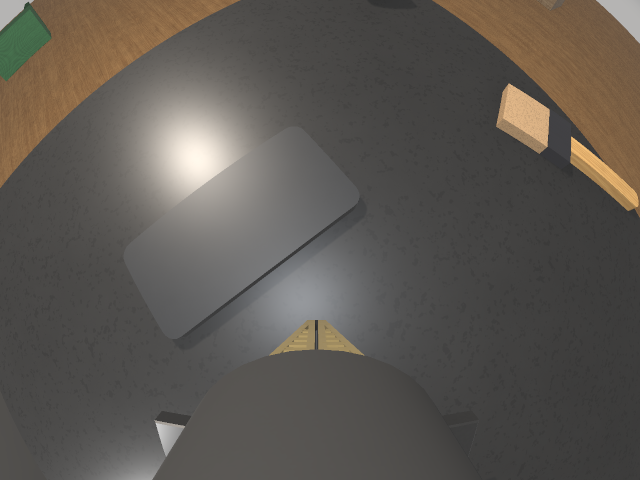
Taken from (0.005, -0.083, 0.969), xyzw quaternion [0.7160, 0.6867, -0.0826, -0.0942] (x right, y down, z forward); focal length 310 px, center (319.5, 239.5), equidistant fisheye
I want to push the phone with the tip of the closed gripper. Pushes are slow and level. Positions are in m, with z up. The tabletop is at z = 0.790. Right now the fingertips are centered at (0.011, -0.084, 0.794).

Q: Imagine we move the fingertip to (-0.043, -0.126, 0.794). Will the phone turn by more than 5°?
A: No
